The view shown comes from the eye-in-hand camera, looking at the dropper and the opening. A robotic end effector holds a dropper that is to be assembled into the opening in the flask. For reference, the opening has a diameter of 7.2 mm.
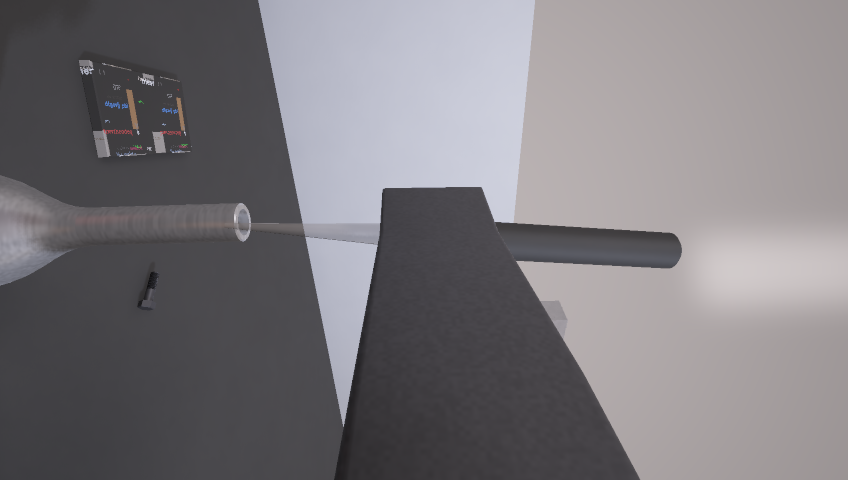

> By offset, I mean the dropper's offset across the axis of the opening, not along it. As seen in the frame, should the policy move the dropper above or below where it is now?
Above

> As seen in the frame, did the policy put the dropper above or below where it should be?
Below

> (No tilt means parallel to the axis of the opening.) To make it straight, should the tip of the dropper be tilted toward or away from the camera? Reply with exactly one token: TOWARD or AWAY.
AWAY

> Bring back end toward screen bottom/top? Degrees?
Toward screen top, 5°

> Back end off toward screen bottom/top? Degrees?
Toward screen bottom, 5°

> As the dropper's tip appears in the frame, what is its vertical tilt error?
Tip tilted up

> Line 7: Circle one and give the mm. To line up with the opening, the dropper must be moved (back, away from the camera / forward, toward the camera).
Back, away from the camera, 15.3 mm

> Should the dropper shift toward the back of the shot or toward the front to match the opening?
Toward the back
